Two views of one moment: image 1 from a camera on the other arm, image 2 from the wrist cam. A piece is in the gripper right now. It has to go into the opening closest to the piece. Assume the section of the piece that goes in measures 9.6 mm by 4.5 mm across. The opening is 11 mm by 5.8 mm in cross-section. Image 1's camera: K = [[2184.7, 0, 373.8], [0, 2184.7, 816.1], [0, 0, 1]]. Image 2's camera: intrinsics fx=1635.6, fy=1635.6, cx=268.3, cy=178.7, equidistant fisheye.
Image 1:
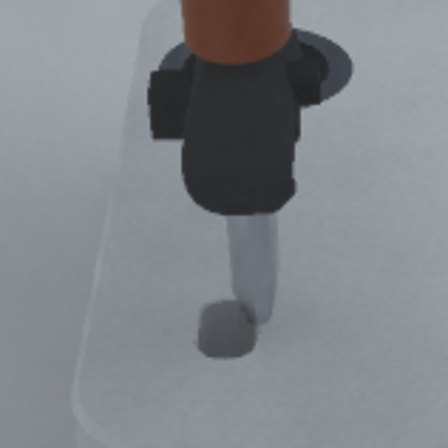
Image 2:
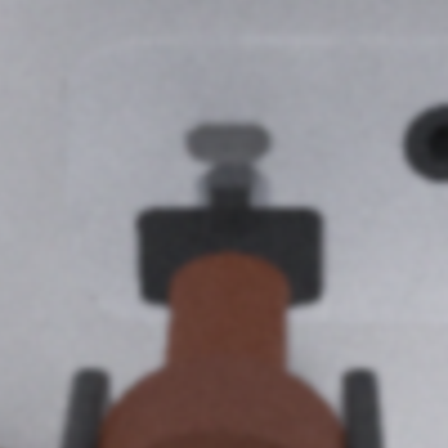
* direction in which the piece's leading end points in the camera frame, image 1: [0.03, 0.71, 0.70]
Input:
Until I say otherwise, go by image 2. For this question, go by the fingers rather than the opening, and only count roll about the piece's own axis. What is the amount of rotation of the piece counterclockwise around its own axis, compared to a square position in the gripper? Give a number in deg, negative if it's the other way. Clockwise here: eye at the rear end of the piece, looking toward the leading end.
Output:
0.0
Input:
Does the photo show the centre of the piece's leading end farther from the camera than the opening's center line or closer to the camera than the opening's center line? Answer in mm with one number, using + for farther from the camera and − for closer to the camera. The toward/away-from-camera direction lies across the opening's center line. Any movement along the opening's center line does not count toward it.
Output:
3
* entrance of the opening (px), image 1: (227, 327)
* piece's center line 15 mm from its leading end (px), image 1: (248, 172)
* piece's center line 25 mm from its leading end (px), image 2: (229, 272)
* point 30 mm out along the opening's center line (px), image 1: (211, 41)
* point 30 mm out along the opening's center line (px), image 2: (221, 271)
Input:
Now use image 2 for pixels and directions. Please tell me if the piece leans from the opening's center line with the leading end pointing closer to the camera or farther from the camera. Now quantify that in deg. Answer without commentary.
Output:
1.5° farther
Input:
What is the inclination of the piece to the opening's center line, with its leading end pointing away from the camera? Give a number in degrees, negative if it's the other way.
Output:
1.5
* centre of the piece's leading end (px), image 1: (258, 310)
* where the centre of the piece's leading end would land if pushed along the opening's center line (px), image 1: (259, 323)
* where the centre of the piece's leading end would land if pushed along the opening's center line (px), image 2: (234, 165)
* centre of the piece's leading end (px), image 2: (234, 171)
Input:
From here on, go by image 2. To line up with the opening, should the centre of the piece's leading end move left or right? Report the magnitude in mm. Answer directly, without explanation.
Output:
1 mm left
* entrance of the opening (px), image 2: (228, 144)
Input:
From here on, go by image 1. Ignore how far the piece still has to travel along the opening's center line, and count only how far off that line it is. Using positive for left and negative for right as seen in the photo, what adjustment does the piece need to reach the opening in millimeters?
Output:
+3 mm
